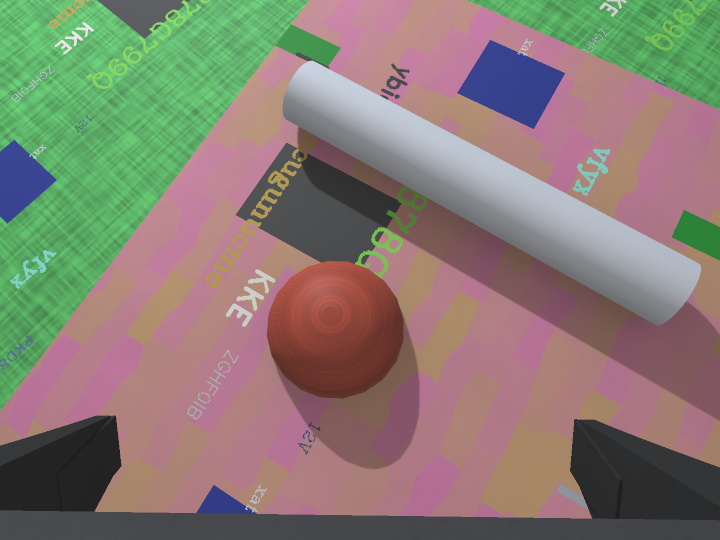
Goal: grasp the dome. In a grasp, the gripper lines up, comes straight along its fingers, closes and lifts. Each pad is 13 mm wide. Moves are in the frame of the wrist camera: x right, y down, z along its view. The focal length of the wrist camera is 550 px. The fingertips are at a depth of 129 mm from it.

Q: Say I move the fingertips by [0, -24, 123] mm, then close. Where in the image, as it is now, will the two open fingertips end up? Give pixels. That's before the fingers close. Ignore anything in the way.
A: [236, 305] and [468, 306]

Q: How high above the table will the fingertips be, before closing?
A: 13 mm

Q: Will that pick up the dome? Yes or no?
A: Yes
